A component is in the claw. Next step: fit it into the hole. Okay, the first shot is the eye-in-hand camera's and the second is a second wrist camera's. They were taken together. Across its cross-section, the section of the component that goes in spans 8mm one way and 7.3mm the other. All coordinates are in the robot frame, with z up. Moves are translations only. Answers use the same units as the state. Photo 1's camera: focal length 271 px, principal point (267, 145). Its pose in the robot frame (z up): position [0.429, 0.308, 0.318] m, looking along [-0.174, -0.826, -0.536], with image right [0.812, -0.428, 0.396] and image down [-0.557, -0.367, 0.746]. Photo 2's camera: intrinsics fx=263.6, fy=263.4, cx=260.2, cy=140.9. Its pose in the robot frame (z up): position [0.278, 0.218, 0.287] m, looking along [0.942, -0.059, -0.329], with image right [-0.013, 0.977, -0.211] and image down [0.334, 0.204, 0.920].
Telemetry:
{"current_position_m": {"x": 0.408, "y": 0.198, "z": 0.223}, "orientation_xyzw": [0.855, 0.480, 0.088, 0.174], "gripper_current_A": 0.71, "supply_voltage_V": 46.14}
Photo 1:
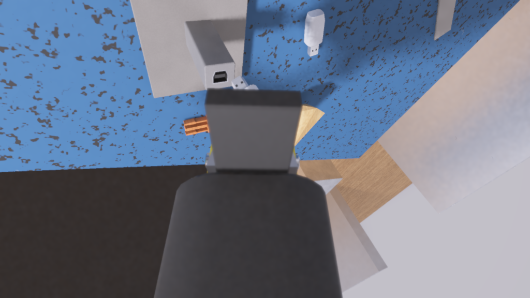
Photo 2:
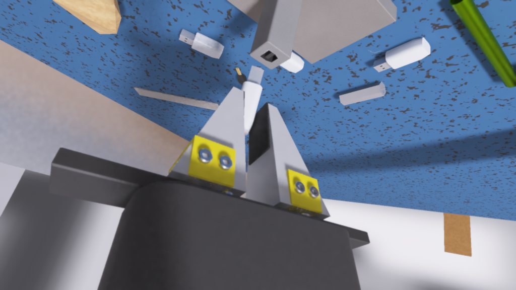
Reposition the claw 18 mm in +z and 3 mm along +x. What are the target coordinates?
{"x": 0.411, "y": 0.198, "z": 0.241}
